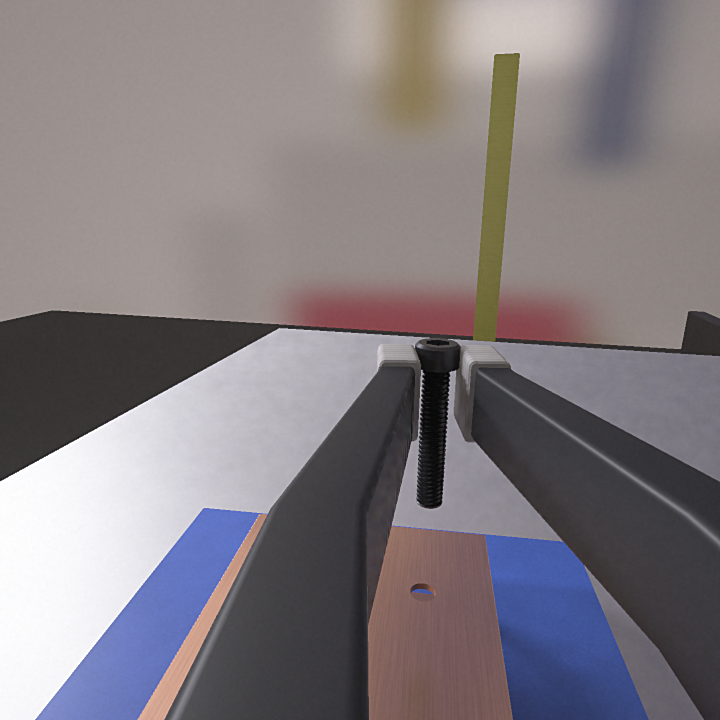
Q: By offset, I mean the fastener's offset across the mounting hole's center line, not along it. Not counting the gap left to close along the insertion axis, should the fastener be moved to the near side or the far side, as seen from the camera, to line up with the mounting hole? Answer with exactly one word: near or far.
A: far
